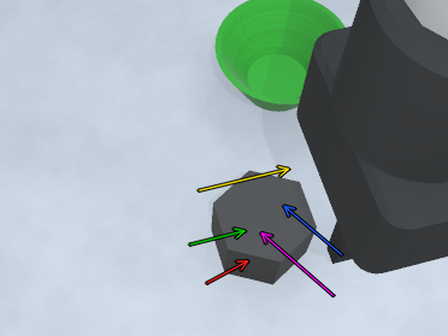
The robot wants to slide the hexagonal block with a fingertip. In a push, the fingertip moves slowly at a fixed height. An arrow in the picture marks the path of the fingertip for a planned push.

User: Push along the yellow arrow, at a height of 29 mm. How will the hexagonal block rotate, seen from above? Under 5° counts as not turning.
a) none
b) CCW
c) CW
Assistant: c

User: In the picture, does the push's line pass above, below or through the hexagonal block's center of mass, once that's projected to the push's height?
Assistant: Above it

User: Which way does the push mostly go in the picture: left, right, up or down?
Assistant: right

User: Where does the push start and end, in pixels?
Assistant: From (199, 190) to (288, 169)
